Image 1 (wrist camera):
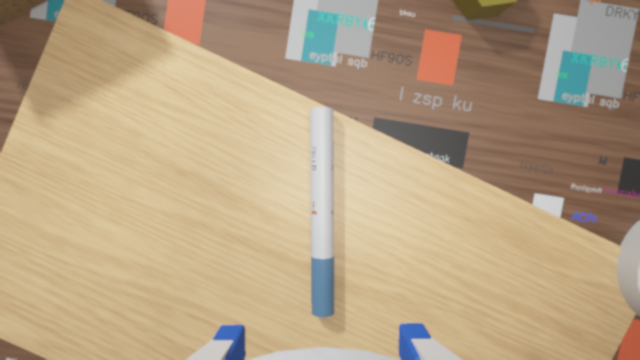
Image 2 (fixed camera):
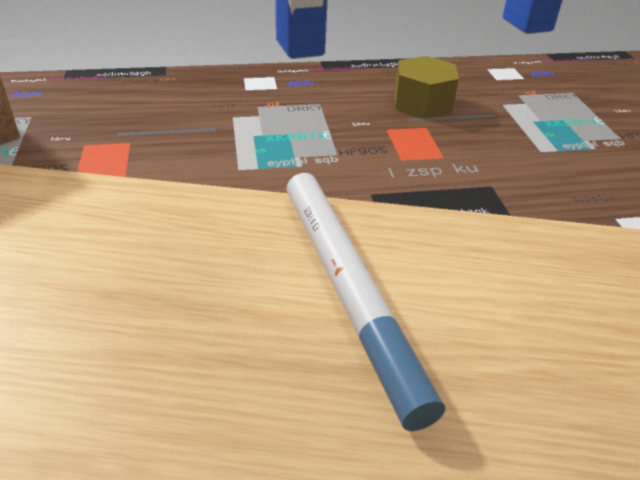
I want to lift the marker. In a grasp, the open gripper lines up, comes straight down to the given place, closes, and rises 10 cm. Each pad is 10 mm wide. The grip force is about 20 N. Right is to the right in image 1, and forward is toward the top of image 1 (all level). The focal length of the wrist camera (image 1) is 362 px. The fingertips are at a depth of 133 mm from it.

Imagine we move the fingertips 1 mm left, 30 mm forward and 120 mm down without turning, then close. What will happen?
It's held firmly, and lifts cleanly.

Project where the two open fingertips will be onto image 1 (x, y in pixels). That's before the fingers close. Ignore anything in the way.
(279, 212) and (360, 211)

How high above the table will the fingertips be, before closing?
5 mm

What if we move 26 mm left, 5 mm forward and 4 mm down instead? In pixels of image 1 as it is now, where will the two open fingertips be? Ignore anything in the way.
(179, 322) and (328, 321)

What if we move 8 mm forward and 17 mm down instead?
(254, 302) and (389, 301)

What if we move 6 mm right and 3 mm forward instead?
(262, 334) and (415, 332)
